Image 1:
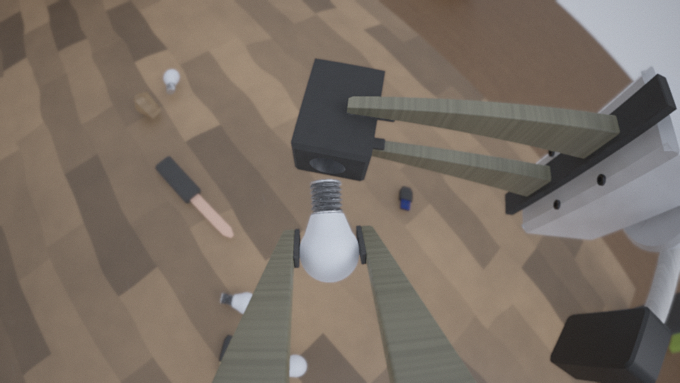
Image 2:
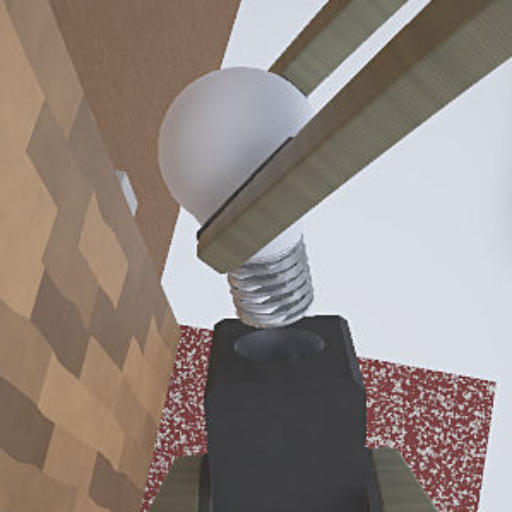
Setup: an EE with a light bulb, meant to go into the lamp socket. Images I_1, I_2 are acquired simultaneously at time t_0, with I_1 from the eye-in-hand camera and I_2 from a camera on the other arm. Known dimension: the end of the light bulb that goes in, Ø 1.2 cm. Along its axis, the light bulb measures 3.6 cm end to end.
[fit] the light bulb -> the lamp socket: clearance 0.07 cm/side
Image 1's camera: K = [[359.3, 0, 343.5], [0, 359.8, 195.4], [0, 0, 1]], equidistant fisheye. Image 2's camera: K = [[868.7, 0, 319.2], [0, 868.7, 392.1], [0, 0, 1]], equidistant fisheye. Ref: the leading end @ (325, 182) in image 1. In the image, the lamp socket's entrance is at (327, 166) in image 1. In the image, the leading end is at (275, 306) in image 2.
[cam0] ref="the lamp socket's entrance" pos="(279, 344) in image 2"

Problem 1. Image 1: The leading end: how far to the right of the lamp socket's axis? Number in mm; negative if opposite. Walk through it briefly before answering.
Leading end at (325, 182), lamp socket at (327, 166)
Gap along the axis ≈ 6.3 mm
Pushed straight in, it lands at (328, 166)
Its miss has a component of 1.5 px to the right
Scale that way ≈ 2.69 px/mm
Offset = 1.5 / 2.69 = 0.6 mm
=> +0.6

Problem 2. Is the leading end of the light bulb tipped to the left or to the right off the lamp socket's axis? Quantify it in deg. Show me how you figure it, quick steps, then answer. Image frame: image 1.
Leading end at (325, 182)
30 mm back along its center line: (330, 265)
If it were straight, that would be at (308, 262)
The difference has a component of 22.0 px to the right
At about 2.86 px/mm, that's 22.0 / 2.86 = 7.7 mm
Its back end leans asin(7.7 / 30) = 15° that way, so its leading end points to the left
=> left, 15°

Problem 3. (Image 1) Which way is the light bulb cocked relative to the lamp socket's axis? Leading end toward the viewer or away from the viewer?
toward

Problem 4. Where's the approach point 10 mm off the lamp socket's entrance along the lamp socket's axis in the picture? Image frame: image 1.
(321, 191)

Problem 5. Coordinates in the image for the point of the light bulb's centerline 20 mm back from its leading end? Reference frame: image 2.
(248, 184)

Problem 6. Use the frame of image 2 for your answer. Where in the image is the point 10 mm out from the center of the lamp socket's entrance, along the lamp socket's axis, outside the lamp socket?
(277, 280)

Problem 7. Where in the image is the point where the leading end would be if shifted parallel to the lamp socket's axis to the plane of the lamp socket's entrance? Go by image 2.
(277, 345)
